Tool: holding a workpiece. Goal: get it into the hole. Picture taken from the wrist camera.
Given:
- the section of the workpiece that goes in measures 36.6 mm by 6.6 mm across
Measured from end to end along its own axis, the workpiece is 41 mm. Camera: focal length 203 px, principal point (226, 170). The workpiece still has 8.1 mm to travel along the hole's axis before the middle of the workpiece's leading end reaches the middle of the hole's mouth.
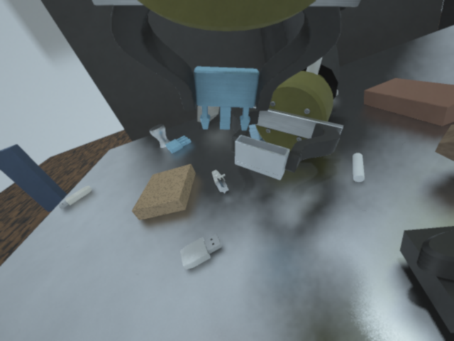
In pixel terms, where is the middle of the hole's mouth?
(261, 145)
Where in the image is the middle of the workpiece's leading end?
(224, 127)
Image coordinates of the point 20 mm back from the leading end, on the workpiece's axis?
(225, 102)
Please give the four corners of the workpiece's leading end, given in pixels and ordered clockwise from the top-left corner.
(203, 124), (246, 125), (246, 130), (202, 129)
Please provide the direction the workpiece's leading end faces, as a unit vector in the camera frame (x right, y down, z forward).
[-0.04, 0.73, 0.68]
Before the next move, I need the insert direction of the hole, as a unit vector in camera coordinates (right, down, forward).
[0.02, 0.71, 0.70]
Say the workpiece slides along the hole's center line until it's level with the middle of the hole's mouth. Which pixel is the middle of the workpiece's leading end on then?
(225, 136)
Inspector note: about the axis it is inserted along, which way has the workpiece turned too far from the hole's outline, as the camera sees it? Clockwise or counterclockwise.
counterclockwise
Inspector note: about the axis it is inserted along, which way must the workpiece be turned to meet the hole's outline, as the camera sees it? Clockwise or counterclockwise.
clockwise
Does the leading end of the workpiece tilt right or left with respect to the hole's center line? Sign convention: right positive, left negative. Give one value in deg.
-3
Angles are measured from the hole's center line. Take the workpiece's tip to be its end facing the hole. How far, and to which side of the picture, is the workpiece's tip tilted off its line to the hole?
3° to the left
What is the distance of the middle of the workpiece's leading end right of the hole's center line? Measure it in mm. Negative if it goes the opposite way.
-28.3
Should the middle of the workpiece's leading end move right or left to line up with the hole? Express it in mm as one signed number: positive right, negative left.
+28.3
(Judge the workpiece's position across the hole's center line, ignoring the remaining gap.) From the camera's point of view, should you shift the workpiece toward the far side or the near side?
The near side
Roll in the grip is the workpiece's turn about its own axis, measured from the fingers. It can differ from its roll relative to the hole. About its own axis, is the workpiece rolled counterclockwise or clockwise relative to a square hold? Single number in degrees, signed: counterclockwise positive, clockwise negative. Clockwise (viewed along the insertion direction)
0
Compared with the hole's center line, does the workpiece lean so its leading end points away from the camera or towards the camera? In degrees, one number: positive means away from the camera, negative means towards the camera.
-2
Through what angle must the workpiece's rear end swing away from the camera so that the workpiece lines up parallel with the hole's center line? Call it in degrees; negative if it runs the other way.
-2
